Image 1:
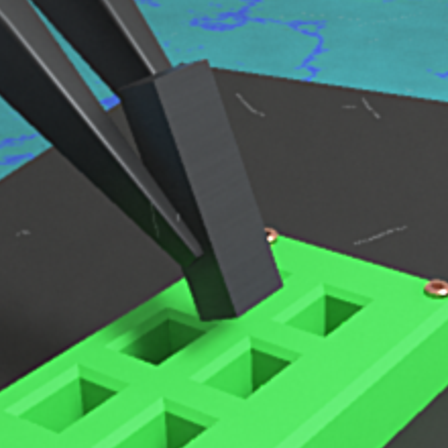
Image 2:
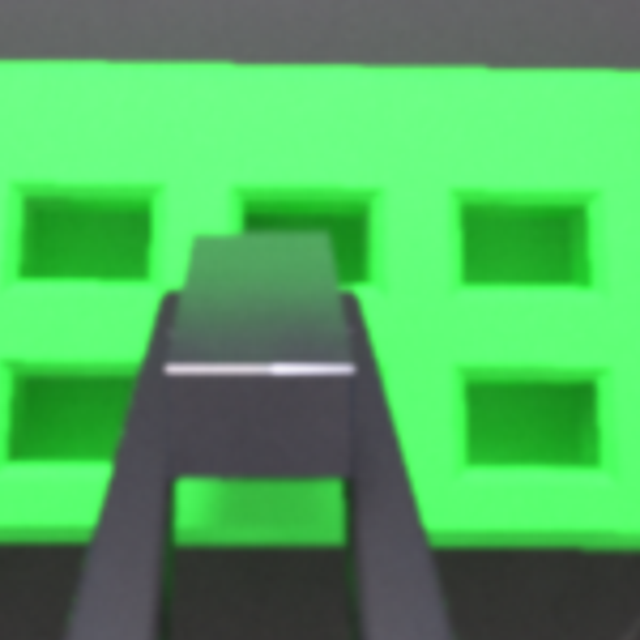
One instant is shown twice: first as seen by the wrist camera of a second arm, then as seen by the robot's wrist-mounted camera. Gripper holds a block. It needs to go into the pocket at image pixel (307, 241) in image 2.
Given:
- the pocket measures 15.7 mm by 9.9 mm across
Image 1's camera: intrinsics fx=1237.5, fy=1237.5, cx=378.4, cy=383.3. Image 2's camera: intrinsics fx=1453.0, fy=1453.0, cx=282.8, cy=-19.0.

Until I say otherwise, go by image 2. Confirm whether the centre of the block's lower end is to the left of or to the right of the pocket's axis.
Left

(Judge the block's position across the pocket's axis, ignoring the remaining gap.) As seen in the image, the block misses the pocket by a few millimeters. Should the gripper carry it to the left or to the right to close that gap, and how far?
To the right, 5.7 mm

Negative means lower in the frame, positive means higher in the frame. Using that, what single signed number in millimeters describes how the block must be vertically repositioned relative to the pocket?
+4.6 mm

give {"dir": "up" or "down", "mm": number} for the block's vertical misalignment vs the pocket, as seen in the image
{"dir": "down", "mm": 4.6}

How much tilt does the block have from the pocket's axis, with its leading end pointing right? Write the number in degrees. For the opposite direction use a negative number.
1

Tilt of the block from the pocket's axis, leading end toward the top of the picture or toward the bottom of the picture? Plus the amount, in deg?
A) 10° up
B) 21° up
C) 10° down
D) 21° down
B

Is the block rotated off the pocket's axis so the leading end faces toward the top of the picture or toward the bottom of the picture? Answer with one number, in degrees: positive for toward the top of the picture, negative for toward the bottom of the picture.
21

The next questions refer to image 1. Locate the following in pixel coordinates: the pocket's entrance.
[247, 366]

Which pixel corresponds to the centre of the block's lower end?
[243, 304]

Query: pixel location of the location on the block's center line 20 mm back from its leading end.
[208, 204]

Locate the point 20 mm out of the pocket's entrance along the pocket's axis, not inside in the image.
[243, 271]

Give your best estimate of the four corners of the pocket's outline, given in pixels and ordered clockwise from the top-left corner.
[200, 377], [250, 340], [292, 355], [243, 393]

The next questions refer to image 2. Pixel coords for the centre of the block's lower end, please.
[259, 272]

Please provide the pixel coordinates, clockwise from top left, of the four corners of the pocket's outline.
[241, 197], [373, 199], [374, 285], [239, 283]

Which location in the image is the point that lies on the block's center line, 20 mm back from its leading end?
[259, 329]

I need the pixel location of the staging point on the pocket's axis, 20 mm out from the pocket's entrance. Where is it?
[315, 217]

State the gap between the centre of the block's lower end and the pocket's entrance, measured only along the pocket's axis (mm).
9.2

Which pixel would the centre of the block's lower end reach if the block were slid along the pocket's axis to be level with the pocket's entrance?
[258, 280]

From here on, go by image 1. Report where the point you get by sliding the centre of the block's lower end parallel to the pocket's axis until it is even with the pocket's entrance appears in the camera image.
[245, 346]
